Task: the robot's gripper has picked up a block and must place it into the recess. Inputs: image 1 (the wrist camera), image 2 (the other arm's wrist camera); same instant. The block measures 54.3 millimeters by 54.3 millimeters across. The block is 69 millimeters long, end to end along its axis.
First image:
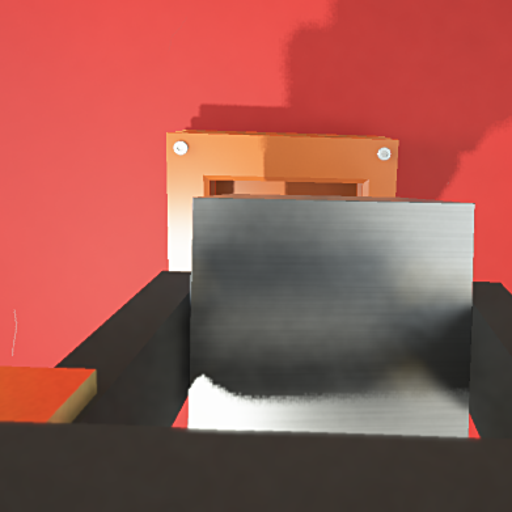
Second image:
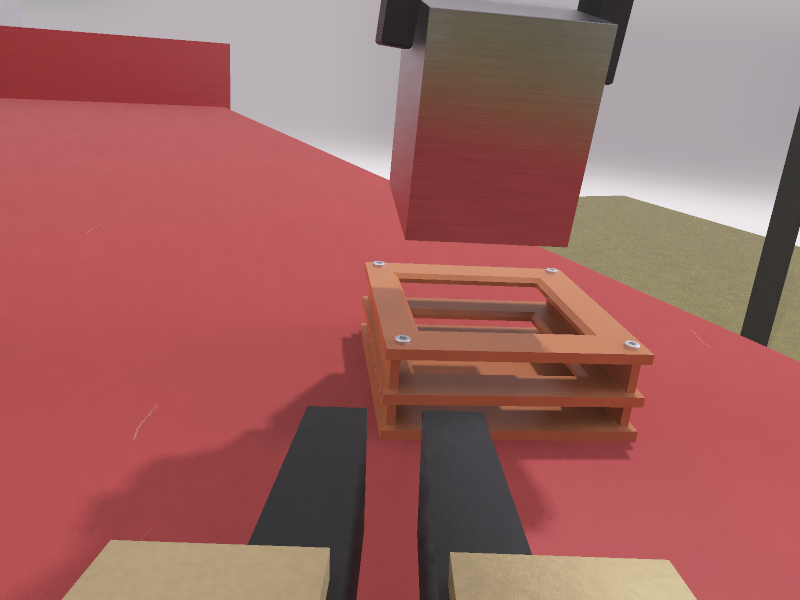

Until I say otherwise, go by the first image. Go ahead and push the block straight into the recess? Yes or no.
No. Tilt the block's rear end 9° away from the viewer, pivoting on its leading end. Shift the block 10 mm to the left and 2 mm away from the viewer. Then push it straight in.
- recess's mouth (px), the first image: (285, 256)
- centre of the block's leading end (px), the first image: (315, 277)
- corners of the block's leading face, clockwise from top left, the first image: (233, 193), (398, 197), (394, 359), (230, 360)
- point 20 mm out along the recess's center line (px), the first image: (285, 272)
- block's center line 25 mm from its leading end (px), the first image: (320, 293)
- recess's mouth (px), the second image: (485, 300)
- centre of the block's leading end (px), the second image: (471, 213)
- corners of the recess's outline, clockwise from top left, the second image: (398, 274), (537, 279), (589, 332), (419, 328)
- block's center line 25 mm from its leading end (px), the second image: (481, 144)
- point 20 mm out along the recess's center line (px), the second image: (491, 250)
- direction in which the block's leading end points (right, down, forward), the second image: [-0.09, 0.88, 0.47]
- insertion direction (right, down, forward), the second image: [-0.08, 0.94, 0.33]
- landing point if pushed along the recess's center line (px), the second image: (461, 302)
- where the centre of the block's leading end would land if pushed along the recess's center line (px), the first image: (311, 249)
